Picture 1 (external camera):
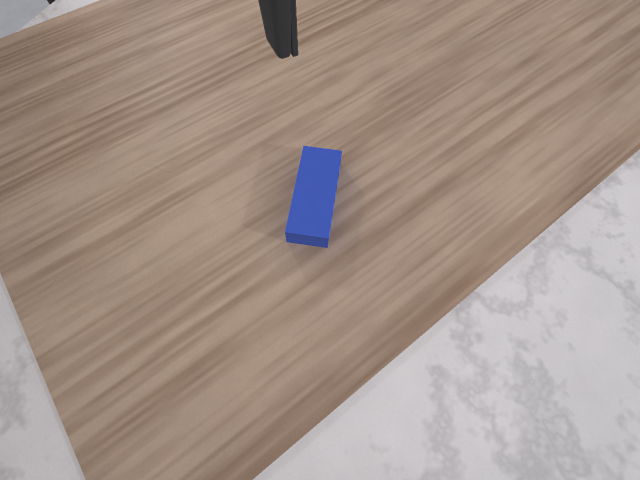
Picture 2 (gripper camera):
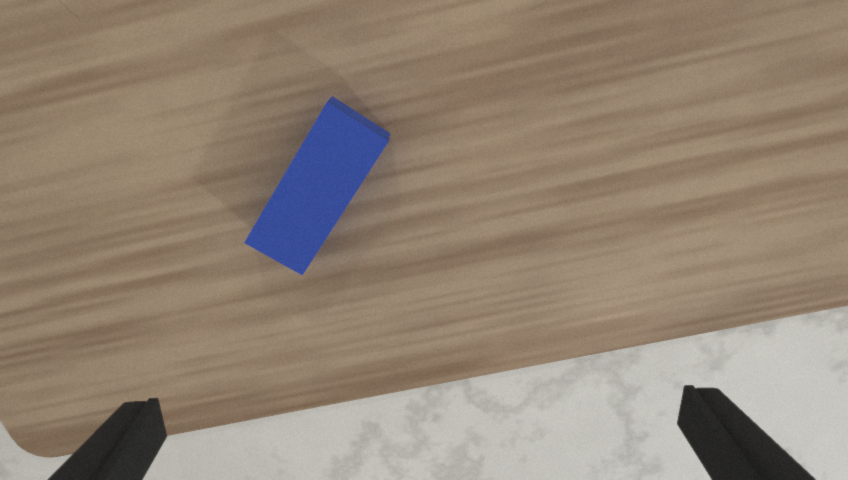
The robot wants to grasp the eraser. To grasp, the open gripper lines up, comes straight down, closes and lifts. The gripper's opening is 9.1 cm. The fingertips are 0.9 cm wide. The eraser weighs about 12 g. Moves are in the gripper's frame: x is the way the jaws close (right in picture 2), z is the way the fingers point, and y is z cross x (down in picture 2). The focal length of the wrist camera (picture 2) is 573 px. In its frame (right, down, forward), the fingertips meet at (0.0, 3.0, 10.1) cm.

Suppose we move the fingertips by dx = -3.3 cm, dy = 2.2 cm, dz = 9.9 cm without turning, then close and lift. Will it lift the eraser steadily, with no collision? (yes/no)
no

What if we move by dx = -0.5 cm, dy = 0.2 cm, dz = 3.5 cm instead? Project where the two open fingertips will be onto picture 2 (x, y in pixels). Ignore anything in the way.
(205, 322) and (592, 313)

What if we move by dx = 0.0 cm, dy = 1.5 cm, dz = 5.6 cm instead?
(256, 326) and (586, 319)

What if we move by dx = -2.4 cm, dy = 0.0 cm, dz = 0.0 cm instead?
(25, 419) and (542, 407)
